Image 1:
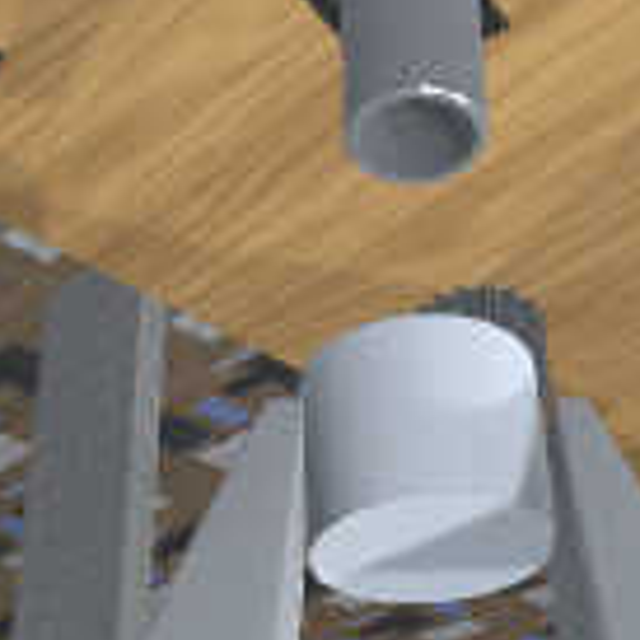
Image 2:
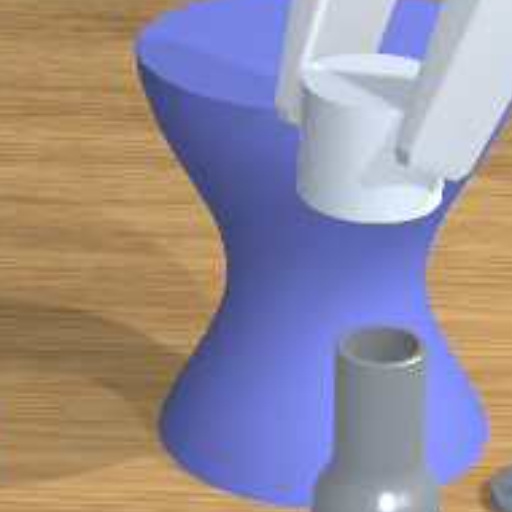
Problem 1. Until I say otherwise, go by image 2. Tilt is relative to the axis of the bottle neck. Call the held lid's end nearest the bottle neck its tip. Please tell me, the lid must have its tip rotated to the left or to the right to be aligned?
To the right.
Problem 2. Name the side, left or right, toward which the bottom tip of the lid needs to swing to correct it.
right
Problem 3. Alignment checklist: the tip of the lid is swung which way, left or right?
left
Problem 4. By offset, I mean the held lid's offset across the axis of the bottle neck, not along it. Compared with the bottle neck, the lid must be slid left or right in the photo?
Right
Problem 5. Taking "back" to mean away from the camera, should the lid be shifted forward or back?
back
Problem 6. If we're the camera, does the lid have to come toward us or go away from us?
away from us
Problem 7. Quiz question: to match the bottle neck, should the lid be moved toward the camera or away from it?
Away from it
